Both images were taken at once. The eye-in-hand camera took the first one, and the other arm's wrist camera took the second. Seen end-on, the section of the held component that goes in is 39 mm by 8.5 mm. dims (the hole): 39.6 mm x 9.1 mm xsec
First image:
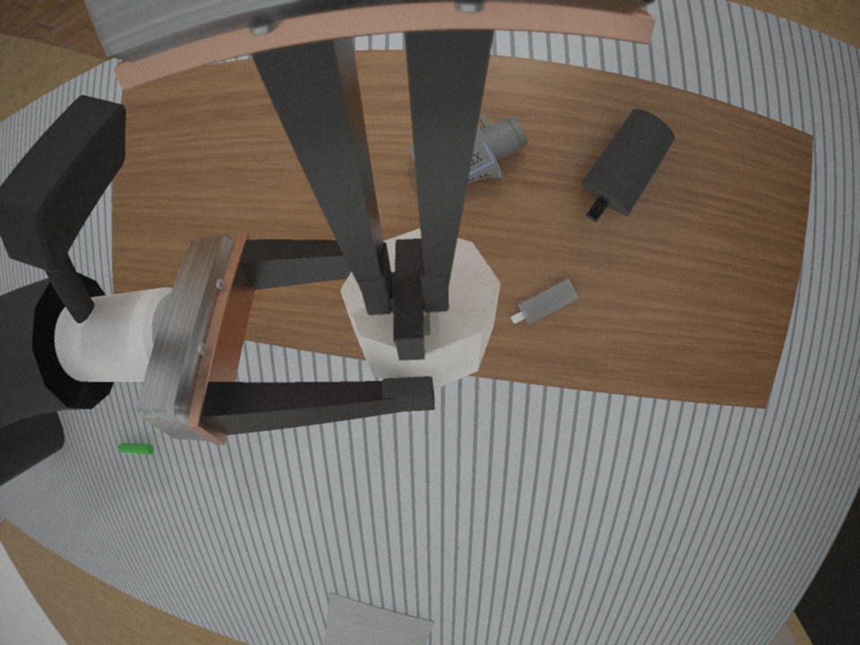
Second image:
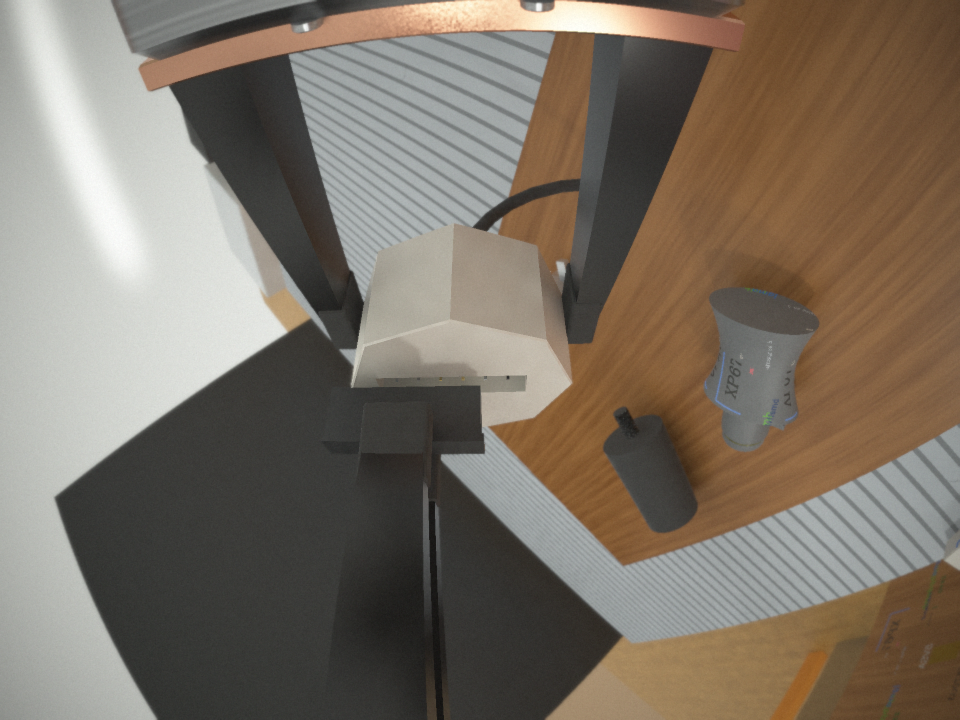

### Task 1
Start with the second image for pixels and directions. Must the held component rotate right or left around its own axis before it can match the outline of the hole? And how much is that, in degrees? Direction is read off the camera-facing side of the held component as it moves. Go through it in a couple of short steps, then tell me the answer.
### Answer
Across its leading end, its midline runs from (336, 394) to (481, 392)
Matched to the hole, that would run from (336, 394) to (481, 392)
So it's rolled about 0°
=> 0°
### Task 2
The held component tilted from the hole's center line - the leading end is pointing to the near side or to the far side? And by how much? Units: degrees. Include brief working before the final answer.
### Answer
Leading end at (406, 393)
10 mm back along its center line: (404, 428)
If it were straight, that would be at (404, 428)
The difference has a component of 0.0 px to the near side
At about 1.52 px/mm, that's 0.0 / 1.52 = 0.0 mm
Its tail end leans asin(0.0 / 10) = 0° that way
=> 0°
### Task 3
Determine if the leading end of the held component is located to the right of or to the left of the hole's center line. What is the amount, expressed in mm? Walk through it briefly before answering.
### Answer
Leading end at (406, 393), hole at (451, 385)
Gap along the axis ≈ 3.2 mm
Pushed straight in, it lands at (407, 383)
Its miss has a component of 44.3 px left
Scale that way ≈ 3.76 px/mm
Offset = 44.3 / 3.76 = 11.8 mm
=> Left, 11.8 mm
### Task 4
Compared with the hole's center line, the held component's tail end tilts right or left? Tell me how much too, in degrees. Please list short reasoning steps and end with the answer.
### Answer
Leading end at (406, 393)
10 mm back along its center line: (404, 428)
If it were straight, that would be at (404, 428)
The difference has a component of 0.0 px right
At about 3.94 px/mm, that's 0.0 / 3.94 = 0.0 mm
Its tail end leans asin(0.0 / 10) = 0° that way
=> 0°
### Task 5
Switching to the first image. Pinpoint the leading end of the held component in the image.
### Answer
(411, 311)
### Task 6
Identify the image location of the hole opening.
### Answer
(416, 289)
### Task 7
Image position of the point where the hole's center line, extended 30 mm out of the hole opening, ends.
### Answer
(410, 232)
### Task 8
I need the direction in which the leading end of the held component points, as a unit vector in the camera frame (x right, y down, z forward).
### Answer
[0.04, 0.54, 0.84]
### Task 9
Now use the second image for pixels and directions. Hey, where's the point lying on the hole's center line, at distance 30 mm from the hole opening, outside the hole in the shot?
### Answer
(449, 495)
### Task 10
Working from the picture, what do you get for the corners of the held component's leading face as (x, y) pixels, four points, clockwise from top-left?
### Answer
(331, 387), (480, 384), (481, 399), (340, 401)
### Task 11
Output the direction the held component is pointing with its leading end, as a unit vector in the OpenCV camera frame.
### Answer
[0.00, -0.86, 0.52]
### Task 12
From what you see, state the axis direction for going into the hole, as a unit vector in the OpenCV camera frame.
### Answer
[0.00, -0.86, 0.52]
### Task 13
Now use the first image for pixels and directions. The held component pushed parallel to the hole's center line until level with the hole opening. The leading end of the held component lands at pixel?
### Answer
(412, 316)
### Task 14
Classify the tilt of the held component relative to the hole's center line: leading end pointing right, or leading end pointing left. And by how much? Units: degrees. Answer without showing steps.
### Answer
0°
